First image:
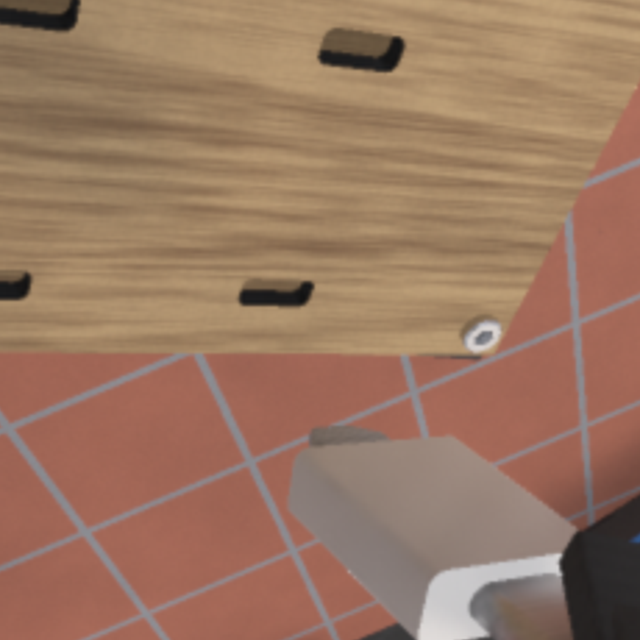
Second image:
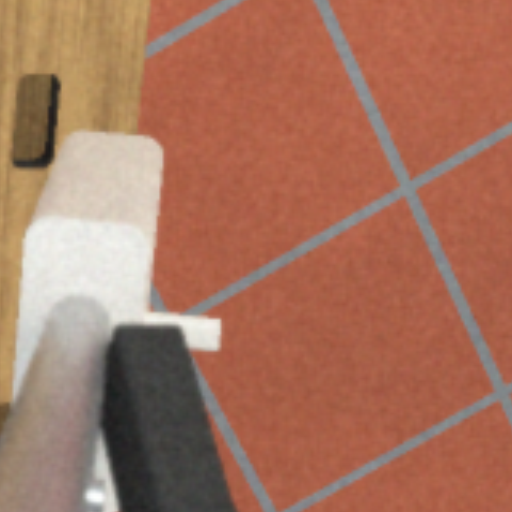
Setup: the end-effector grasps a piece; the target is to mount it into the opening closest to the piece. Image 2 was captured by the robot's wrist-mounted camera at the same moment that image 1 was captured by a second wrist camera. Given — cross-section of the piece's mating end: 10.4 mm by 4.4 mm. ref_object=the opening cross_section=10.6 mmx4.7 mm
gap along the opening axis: 27.0 mm
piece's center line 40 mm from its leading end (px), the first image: (522, 601)
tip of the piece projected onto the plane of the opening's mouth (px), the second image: (33, 138)

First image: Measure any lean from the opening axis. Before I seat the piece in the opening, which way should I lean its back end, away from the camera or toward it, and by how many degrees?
Away from the camera, by 16 degrees.

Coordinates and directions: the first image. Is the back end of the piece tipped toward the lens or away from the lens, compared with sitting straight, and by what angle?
Toward the lens, 16°
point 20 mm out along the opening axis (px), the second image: (91, 183)

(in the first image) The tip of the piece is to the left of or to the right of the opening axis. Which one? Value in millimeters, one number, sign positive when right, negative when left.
-1.4
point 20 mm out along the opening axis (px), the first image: (324, 396)

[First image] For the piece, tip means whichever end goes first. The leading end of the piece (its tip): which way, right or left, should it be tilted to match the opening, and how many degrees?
Right, 15°

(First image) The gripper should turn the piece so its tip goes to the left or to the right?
So the tip goes to the right.
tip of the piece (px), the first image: (330, 436)
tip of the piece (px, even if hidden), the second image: (110, 226)

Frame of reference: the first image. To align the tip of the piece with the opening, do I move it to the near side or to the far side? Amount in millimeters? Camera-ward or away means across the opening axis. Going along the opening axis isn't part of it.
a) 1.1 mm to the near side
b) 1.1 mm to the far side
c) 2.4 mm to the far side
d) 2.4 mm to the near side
b
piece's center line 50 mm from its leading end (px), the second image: (60, 428)
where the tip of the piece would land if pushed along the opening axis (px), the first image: (264, 292)
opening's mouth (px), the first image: (276, 293)
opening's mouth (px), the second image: (35, 122)
